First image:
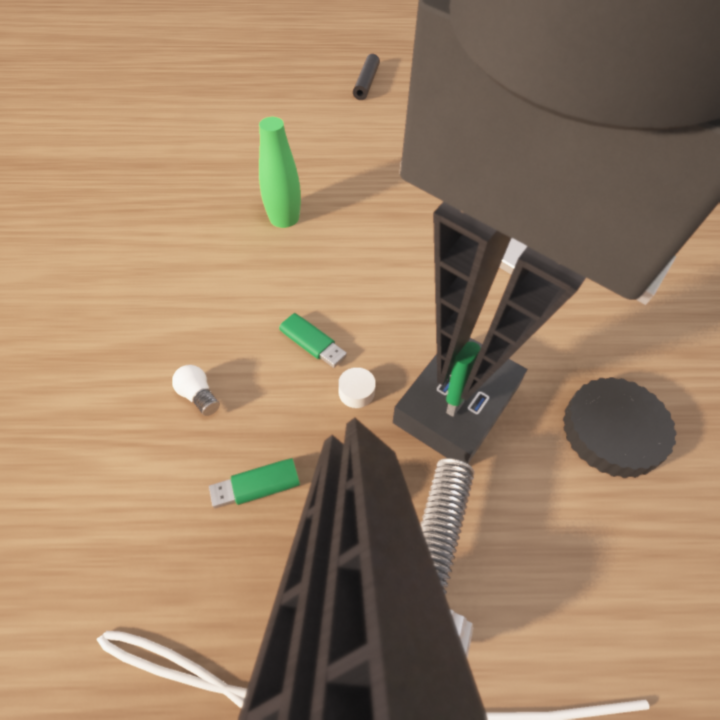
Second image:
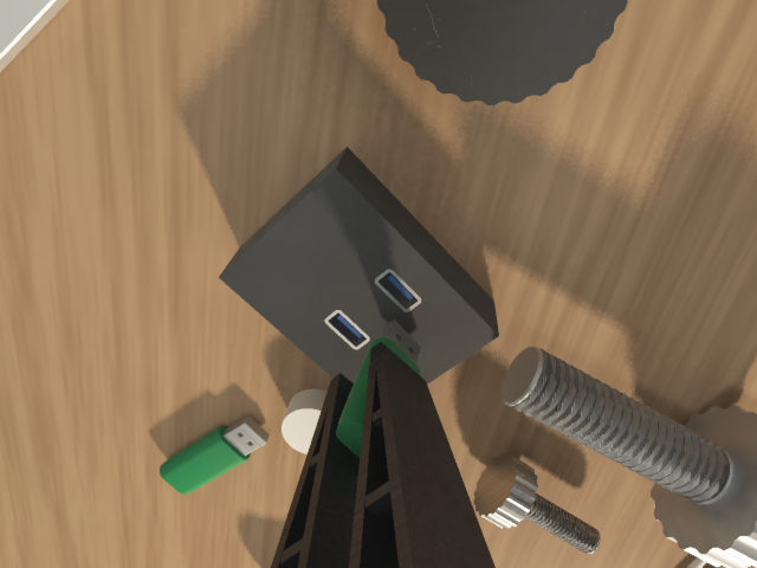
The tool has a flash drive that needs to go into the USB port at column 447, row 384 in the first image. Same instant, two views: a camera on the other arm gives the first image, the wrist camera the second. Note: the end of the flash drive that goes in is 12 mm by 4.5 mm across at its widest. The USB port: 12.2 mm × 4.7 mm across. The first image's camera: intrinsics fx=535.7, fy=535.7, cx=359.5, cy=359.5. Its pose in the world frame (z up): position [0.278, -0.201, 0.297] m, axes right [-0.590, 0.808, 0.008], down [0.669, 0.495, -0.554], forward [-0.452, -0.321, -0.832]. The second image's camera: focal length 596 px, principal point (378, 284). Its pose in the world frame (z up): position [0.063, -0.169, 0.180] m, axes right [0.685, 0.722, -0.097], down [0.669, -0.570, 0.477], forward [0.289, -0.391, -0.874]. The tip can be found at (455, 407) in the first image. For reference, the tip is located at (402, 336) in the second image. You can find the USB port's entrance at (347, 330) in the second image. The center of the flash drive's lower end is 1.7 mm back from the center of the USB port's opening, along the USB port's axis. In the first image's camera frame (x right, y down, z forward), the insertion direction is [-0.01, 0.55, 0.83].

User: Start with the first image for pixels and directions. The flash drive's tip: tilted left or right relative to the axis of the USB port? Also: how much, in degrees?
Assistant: right, 2.7°
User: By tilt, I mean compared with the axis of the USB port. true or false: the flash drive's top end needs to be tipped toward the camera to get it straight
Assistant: true
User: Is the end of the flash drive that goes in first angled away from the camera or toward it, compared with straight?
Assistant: toward
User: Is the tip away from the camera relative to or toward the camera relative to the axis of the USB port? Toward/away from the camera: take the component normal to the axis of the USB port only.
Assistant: toward
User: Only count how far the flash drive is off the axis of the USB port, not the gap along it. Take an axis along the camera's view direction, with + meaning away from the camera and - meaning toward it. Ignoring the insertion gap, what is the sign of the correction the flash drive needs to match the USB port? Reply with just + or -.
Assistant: +
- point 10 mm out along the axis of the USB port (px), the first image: (449, 375)
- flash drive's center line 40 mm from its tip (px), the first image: (465, 361)
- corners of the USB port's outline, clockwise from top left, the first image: (449, 374), (456, 379), (445, 393), (438, 389)
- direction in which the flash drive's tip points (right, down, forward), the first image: [0.00, 0.65, 0.76]
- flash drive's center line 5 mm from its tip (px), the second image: (399, 346)
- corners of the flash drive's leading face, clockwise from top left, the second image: (383, 326), (394, 318), (421, 347), (410, 354)
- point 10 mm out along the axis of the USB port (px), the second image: (342, 349)
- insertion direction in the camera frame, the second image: [0.10, -0.48, 0.87]
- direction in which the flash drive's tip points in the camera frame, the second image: [0.21, -0.46, 0.86]
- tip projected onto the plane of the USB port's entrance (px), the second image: (402, 333)
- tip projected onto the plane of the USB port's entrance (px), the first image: (454, 409)
